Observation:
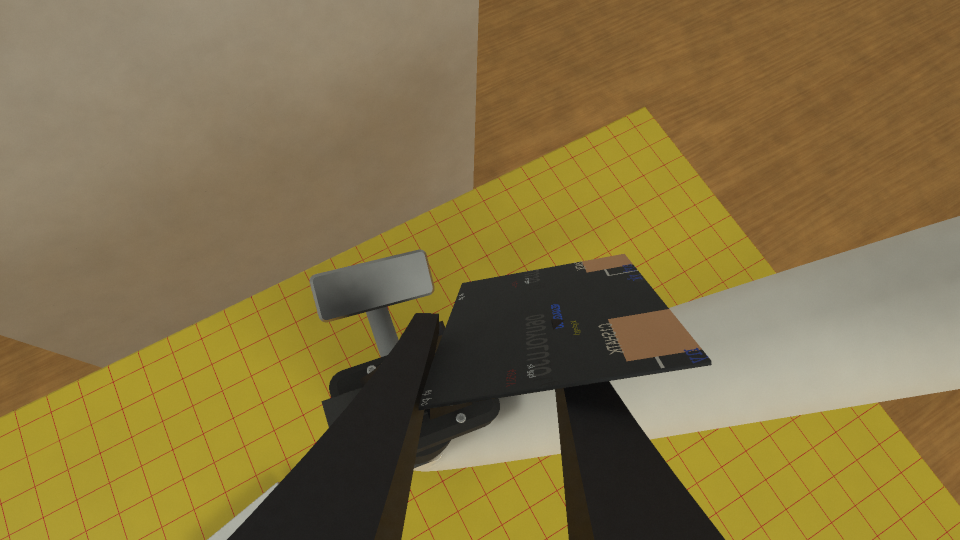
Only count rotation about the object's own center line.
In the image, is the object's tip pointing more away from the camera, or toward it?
Away

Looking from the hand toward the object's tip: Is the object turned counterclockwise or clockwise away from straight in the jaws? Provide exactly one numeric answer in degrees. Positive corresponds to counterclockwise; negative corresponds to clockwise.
14

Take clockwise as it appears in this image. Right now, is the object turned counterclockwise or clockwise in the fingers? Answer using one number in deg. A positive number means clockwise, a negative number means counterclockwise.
-14
